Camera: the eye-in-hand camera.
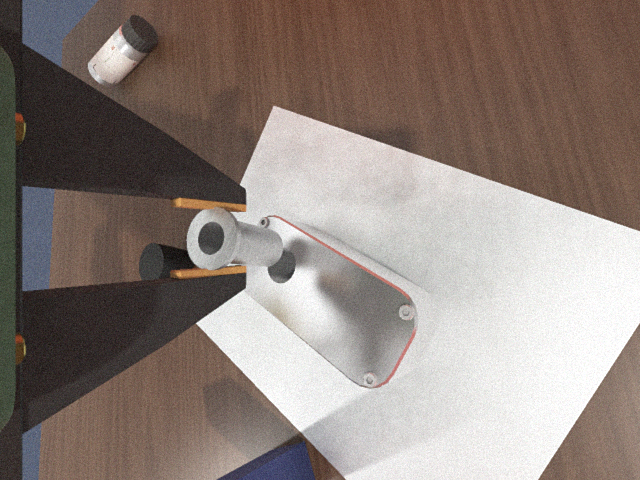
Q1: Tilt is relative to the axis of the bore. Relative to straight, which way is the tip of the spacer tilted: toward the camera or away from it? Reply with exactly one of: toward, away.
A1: away
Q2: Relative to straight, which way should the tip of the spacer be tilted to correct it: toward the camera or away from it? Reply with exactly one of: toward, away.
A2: toward
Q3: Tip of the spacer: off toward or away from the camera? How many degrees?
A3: Away, 9°
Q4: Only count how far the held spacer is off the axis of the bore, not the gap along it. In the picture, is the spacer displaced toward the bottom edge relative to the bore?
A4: No
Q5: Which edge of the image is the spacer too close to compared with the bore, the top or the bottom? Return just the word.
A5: top
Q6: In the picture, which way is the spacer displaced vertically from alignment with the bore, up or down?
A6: Up
